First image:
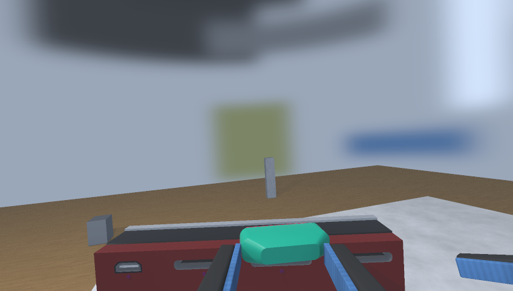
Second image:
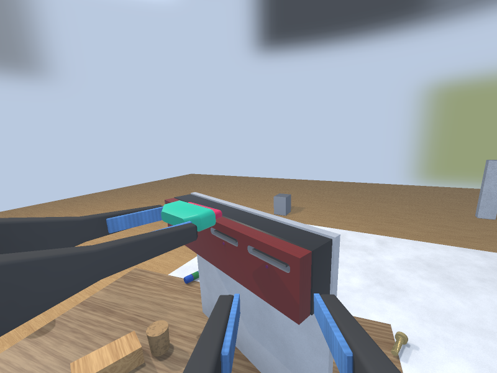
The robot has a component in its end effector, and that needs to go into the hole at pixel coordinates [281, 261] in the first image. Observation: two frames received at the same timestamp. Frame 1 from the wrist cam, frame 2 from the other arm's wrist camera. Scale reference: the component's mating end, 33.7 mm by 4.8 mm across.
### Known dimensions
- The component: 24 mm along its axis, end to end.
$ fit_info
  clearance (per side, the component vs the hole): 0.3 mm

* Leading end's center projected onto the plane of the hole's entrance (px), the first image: (275, 220)
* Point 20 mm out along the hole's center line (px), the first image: (284, 284)
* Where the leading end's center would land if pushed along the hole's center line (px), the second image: (219, 205)
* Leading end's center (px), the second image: (204, 209)
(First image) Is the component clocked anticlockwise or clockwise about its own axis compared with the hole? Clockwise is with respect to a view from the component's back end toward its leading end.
Clockwise
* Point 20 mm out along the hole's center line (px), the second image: (198, 245)
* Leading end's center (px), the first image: (276, 229)
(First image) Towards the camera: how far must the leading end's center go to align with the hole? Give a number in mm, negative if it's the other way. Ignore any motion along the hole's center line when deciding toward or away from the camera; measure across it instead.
-23
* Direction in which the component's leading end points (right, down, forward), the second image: [0.62, -0.21, 0.75]
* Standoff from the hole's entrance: 12 mm
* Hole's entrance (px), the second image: (223, 236)
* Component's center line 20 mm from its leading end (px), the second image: (178, 217)
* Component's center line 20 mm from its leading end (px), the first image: (287, 248)
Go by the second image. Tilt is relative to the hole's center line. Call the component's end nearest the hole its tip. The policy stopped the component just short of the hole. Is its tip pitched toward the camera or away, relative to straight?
Its tip is pitched away from the camera.
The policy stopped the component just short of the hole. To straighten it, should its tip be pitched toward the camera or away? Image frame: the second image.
Its tip should be pitched toward the camera.
